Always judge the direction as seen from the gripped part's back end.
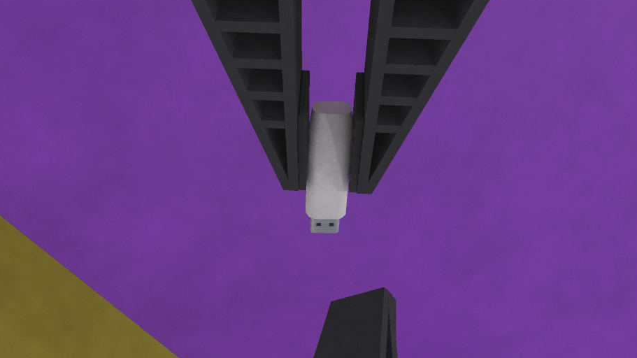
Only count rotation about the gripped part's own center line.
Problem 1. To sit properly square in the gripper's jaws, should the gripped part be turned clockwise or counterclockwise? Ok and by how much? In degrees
5 degrees clockwise
